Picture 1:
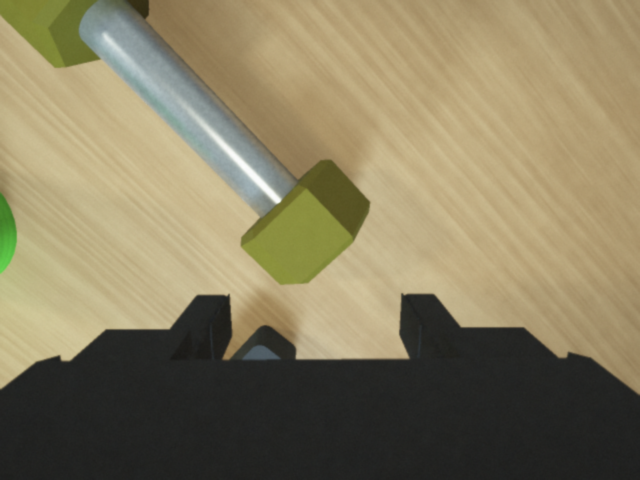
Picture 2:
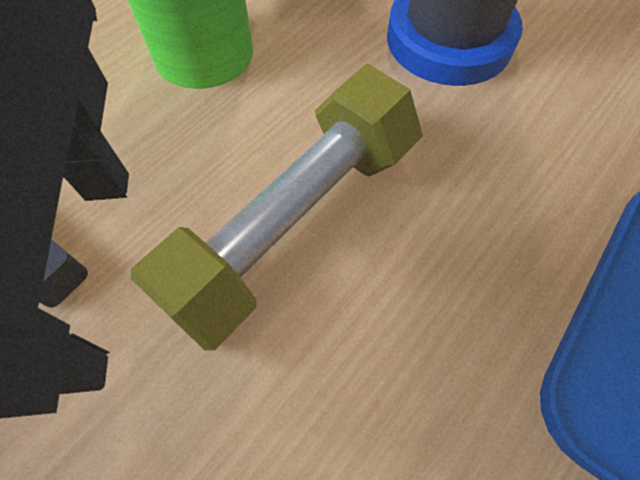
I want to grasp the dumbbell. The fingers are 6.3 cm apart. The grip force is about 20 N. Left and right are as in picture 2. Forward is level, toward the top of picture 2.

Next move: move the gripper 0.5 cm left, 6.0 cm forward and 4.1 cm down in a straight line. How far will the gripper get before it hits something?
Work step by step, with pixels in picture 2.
Path of the gripper's tip: [96, 270] to [147, 194]
Height above the table: 6.5 cm to 2.5 cm
After 3.8 cm, a finger hits the dumbbell at [140, 287].
Answer: About 3.8 cm
